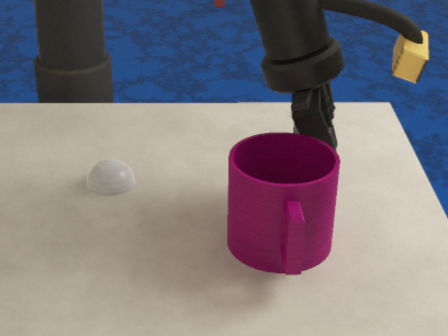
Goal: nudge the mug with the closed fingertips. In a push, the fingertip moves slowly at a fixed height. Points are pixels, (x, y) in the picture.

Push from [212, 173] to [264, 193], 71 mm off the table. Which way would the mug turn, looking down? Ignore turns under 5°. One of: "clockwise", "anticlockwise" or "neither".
anticlockwise
